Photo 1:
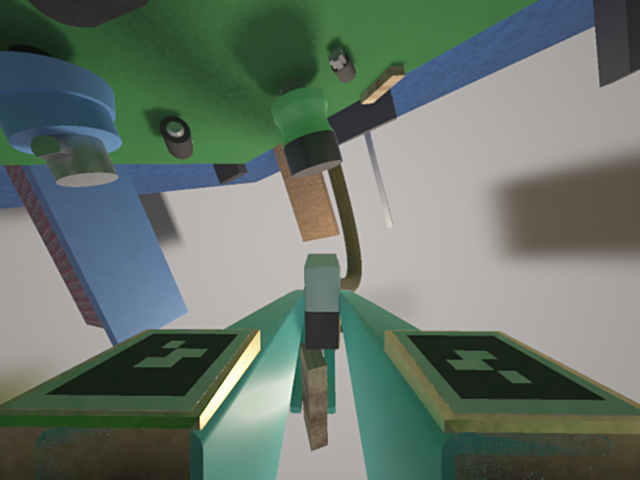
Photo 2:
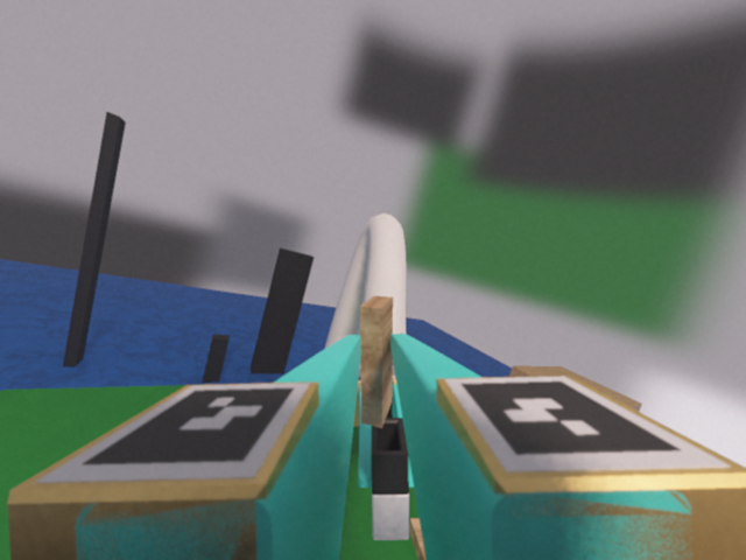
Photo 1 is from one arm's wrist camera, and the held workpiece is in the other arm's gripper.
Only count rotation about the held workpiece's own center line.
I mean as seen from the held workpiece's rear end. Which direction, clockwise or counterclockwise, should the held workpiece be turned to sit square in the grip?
counterclockwise
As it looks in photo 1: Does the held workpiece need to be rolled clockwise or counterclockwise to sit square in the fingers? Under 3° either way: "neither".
clockwise
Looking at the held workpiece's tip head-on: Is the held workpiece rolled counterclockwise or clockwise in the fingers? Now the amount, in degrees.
17° counterclockwise
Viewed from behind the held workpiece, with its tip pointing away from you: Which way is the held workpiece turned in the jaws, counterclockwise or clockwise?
clockwise
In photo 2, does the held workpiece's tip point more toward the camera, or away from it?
away
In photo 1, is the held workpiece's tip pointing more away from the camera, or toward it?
toward
